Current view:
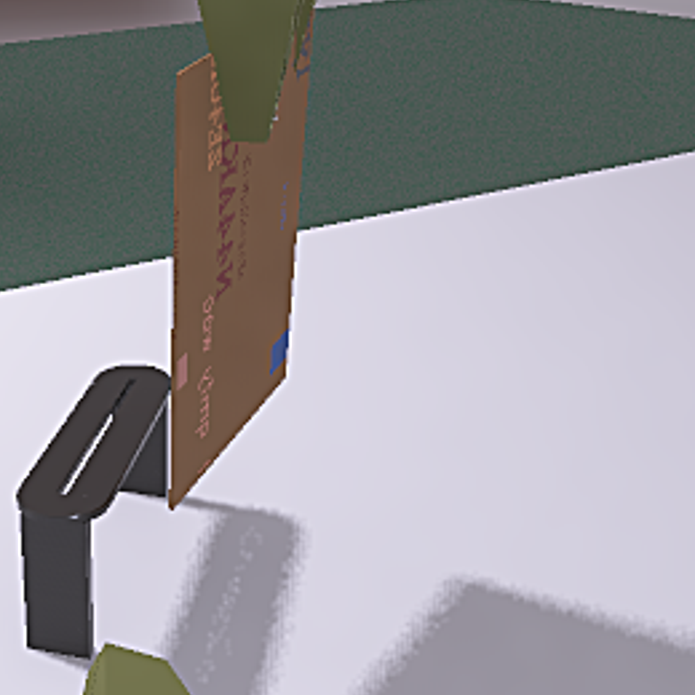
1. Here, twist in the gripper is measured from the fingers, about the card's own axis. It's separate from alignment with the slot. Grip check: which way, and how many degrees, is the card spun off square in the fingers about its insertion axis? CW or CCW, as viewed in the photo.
CW 14.9°

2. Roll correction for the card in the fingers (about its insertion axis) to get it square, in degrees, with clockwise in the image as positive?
-14.9°

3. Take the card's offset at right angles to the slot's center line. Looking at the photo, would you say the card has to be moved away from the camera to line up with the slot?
Yes

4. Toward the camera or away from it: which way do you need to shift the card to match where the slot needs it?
Away

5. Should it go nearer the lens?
No

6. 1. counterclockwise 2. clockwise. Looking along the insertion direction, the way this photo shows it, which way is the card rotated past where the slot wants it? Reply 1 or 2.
2

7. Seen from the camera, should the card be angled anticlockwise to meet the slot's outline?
Yes

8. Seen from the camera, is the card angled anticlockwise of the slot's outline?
No

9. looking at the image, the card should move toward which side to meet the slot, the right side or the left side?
the left side

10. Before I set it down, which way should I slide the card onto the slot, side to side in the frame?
Left

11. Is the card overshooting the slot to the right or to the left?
right

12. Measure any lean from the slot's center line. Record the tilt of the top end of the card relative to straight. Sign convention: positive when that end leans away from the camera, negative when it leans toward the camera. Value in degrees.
-7.5°

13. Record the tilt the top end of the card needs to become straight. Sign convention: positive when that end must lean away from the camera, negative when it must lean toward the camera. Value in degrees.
7.5°

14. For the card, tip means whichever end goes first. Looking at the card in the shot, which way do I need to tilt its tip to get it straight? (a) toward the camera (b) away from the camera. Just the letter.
a
